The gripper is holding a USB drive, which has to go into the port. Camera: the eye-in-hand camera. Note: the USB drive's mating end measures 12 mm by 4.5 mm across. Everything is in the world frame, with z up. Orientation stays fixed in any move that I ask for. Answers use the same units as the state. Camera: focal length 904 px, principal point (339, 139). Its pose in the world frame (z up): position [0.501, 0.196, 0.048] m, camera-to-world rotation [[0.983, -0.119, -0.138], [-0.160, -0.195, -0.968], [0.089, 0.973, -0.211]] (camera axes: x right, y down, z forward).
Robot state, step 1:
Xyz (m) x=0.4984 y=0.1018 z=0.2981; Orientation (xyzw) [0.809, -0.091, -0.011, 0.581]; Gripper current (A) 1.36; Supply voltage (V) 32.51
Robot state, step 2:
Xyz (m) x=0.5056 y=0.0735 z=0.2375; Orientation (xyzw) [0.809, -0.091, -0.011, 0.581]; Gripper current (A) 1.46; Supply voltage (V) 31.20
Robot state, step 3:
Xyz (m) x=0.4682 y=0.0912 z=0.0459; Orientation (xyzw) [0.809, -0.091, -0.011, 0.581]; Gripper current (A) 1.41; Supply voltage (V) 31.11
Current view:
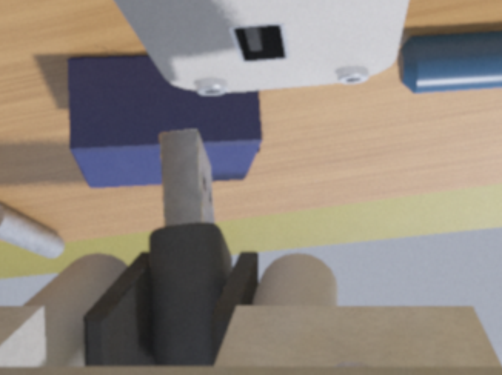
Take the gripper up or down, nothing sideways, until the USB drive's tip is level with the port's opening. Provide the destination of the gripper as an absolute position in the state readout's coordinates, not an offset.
x=0.4682 y=0.0912 z=0.0360

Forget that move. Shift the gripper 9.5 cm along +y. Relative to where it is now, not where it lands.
x=0.0000 y=0.0950 z=0.0000
